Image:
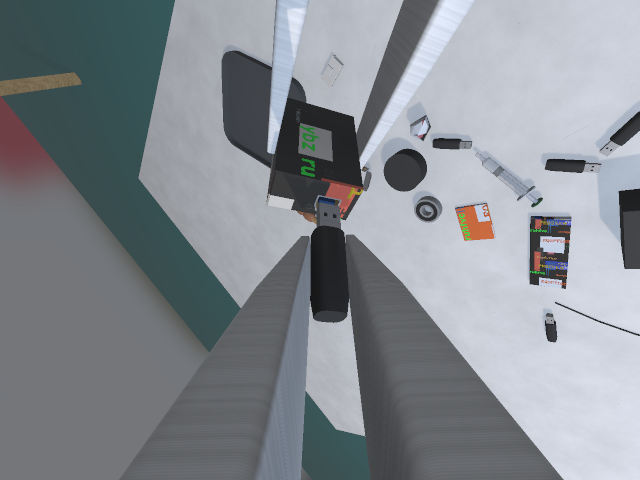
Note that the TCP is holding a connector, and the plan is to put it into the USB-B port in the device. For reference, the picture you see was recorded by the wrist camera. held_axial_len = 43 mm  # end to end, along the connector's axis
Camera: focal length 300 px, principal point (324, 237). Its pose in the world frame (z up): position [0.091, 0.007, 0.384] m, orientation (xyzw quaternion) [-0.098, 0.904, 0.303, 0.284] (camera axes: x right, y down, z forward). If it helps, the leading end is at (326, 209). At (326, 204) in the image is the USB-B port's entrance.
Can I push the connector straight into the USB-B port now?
Yes. It's lined up and straight, so push it straight in.

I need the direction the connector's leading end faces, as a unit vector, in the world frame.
[0.57, -0.29, -0.77]

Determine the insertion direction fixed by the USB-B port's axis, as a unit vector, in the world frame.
[0.57, -0.29, -0.77]

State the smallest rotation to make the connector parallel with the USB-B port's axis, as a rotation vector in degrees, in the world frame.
[0, 0, 0]
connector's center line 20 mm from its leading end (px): (328, 253)
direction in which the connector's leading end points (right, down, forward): [-0.02, -0.81, 0.59]
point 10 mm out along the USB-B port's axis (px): (327, 224)
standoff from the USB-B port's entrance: 2.5 mm
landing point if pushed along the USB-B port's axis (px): (326, 205)
